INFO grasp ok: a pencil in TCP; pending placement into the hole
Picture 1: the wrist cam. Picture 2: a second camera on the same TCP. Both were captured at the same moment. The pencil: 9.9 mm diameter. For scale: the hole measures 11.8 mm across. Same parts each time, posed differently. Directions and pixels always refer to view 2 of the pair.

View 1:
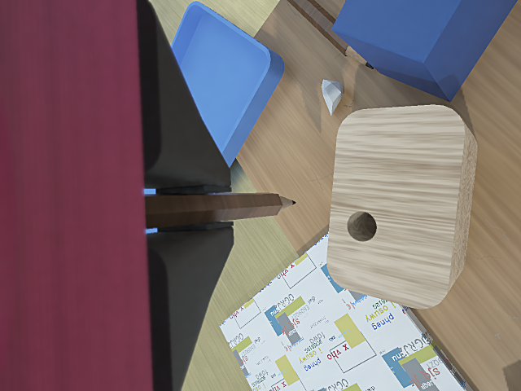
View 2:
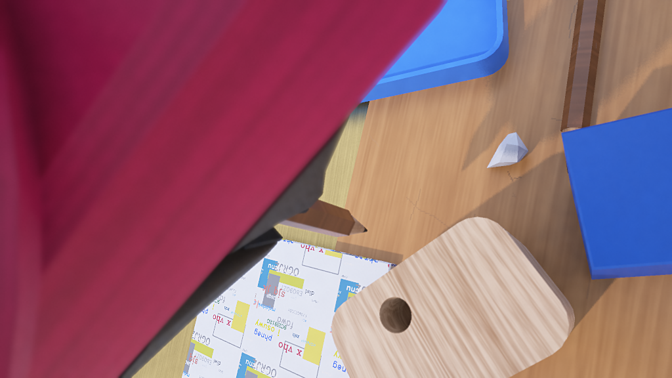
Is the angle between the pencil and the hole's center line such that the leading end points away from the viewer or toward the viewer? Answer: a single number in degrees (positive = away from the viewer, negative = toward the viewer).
0.0

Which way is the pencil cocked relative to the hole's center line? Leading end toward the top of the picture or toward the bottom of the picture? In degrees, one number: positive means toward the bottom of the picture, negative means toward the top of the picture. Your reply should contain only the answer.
-0.5
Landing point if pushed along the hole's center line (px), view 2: [366, 230]
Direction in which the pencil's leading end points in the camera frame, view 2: [0.52, 0.22, 0.82]

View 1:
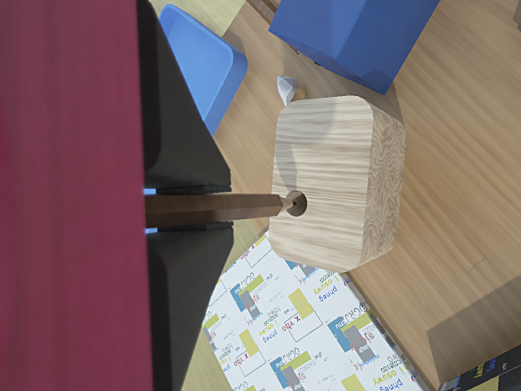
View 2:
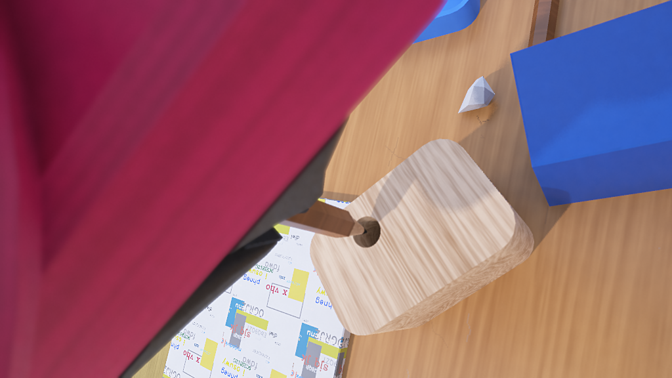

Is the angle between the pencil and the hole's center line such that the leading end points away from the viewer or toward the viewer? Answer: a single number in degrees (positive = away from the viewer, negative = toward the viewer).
0.0

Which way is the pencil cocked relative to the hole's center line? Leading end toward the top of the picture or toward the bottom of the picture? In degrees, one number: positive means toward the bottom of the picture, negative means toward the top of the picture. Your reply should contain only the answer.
0.0
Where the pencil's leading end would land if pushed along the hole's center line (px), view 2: [366, 231]
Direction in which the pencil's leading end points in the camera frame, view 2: [0.52, 0.23, 0.82]
